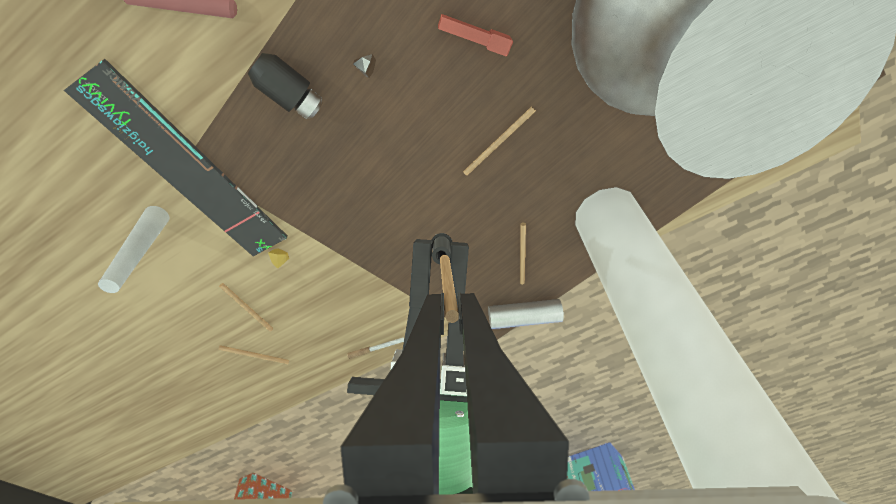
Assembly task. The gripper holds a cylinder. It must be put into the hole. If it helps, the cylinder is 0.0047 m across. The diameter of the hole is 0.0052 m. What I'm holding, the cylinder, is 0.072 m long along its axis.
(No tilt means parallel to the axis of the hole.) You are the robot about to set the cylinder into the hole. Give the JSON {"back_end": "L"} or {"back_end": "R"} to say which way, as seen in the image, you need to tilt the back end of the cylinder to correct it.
{"back_end": "L"}

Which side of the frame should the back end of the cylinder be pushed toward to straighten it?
Left

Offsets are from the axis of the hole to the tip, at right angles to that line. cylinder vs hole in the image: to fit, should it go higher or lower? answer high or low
low

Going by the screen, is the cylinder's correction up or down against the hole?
The correction is down on the screen.
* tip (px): [444, 259]
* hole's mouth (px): [441, 255]
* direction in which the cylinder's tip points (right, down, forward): [-0.04, -0.26, 0.97]
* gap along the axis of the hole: 20.3 mm
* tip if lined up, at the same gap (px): [440, 266]
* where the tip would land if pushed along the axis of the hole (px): [444, 249]
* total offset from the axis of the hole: 4.0 mm
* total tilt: 2 deg
